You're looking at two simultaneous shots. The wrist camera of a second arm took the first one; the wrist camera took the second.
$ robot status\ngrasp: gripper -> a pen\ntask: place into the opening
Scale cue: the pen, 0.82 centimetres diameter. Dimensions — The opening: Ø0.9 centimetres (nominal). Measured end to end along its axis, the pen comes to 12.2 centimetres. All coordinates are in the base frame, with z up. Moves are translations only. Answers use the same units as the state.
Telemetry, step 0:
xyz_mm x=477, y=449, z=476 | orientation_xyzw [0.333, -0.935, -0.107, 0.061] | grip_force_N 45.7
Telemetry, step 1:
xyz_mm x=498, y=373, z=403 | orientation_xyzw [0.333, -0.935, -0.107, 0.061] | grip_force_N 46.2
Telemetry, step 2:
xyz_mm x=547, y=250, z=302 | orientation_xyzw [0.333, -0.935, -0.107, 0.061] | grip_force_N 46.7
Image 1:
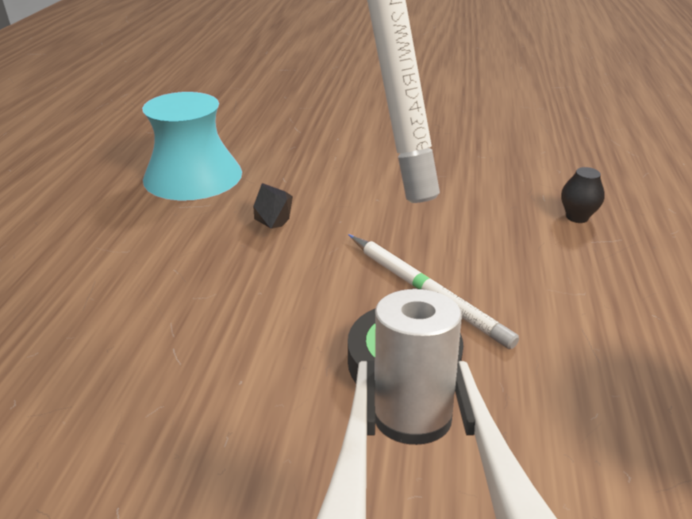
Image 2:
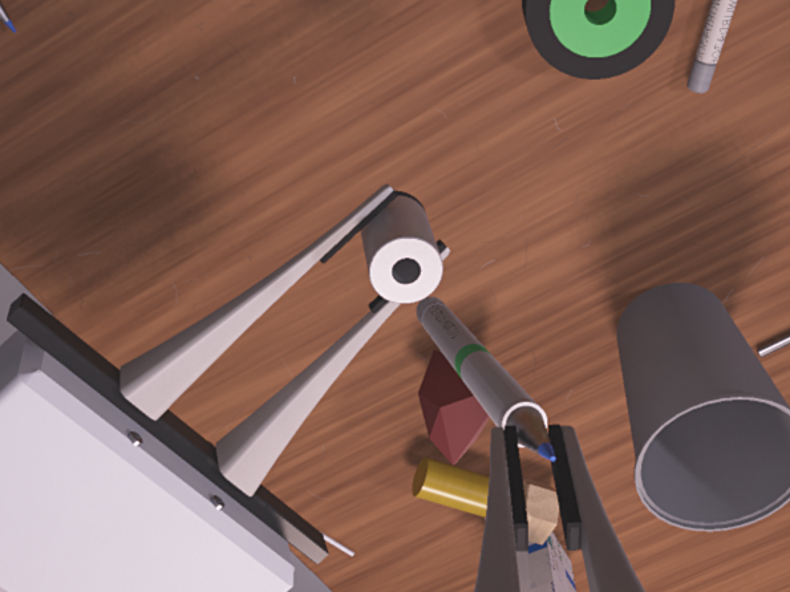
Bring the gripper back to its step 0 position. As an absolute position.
x=477, y=449, z=476
